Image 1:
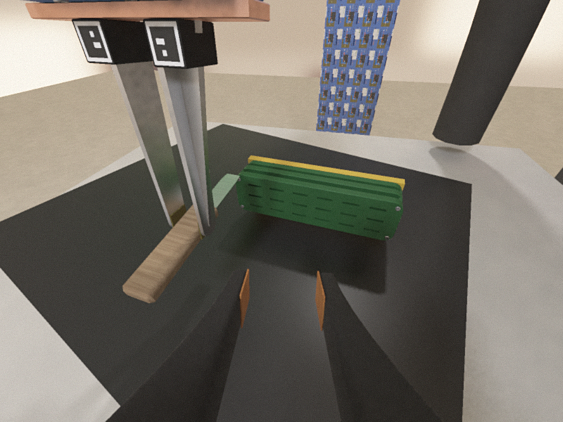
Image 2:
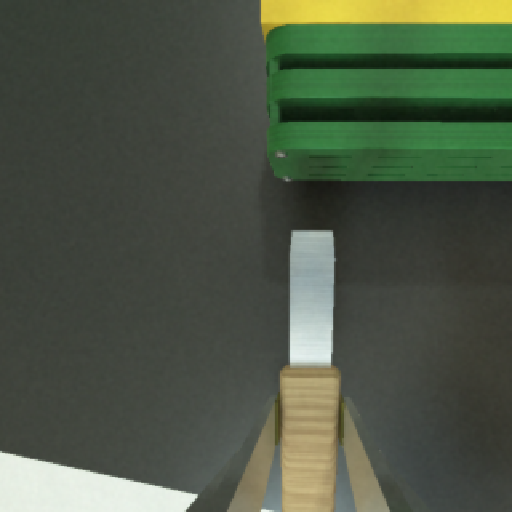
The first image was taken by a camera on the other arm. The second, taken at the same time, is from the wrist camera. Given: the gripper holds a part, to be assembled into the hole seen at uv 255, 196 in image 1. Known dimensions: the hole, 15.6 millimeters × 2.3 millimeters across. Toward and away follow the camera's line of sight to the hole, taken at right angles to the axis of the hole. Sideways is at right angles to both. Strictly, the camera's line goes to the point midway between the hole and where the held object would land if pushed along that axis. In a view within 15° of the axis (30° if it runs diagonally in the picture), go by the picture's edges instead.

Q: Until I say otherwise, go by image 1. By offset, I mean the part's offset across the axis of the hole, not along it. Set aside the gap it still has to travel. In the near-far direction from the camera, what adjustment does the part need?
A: Move it farther from the camera.
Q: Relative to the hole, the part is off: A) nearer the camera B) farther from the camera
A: A
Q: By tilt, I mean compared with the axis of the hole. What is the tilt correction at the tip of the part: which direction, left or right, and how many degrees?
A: Right, 3°
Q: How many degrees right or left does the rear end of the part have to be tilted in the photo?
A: 3° left.
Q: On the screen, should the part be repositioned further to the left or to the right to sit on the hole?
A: It should be repositioned further to the right.
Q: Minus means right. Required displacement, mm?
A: -29.6 mm
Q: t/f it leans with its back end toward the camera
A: false
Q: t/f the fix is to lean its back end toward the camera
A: true
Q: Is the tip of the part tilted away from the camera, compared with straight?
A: No
